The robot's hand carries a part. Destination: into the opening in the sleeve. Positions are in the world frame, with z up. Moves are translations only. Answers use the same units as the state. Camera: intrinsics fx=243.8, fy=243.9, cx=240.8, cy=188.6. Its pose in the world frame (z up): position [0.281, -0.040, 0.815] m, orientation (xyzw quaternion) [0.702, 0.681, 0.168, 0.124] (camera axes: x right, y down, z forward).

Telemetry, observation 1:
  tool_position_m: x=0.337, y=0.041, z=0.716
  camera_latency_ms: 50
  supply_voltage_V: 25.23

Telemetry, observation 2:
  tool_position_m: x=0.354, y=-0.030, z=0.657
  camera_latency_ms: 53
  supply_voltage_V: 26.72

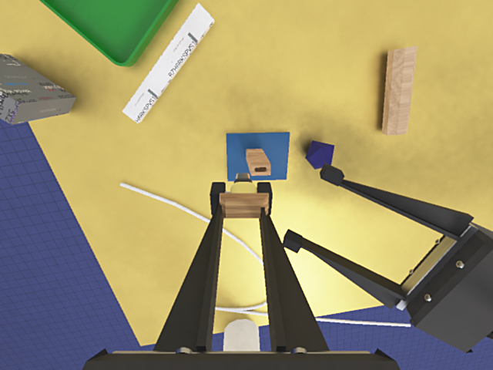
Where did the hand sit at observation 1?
x=0.337, y=0.041, z=0.716
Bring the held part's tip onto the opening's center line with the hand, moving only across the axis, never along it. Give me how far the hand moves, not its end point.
x=-0.001, y=0.018, z=0.000
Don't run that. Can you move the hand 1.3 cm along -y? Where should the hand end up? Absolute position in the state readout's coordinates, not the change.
x=0.354, y=-0.043, z=0.657
